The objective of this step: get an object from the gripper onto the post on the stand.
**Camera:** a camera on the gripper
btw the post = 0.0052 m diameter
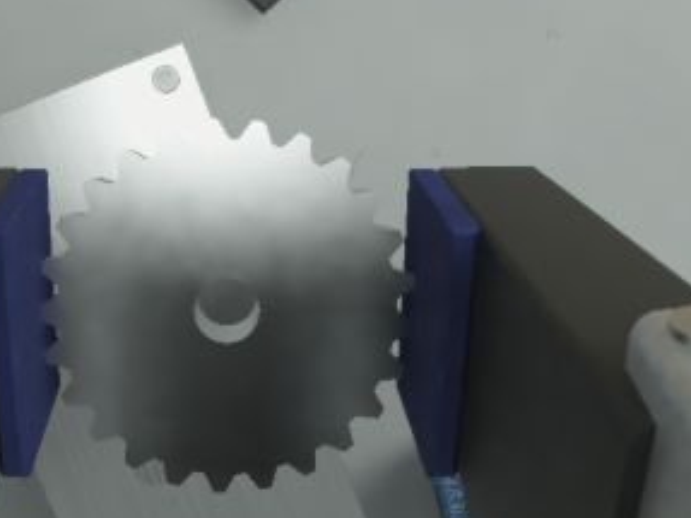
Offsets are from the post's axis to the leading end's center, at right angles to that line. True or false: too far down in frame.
False

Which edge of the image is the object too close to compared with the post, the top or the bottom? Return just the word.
top

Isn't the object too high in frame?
Yes

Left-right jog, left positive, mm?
9.8 mm
